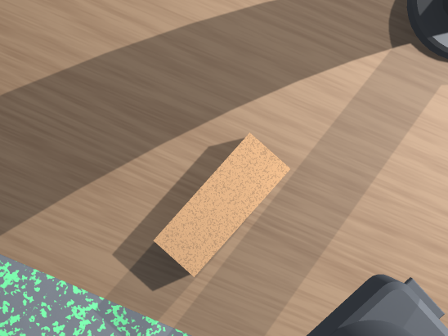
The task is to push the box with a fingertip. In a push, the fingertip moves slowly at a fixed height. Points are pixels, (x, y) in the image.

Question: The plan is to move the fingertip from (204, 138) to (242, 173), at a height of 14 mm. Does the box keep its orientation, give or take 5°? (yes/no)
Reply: no
